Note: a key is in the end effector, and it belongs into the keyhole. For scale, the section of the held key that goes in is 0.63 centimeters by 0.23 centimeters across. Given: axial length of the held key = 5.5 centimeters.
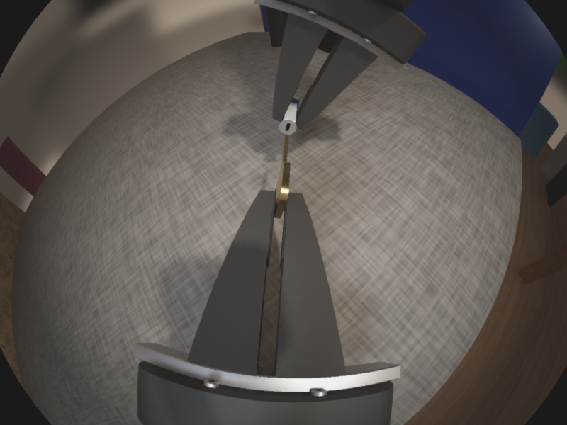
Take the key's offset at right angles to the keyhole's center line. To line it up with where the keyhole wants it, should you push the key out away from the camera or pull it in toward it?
Push out

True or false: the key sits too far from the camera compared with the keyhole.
False

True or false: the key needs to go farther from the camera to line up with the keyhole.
True

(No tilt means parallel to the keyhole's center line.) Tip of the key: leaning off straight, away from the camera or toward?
Toward

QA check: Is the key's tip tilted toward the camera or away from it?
The tip is tilted 6° toward the camera.

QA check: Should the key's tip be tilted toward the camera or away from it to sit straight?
The tip should be tilted 6° away from the camera.
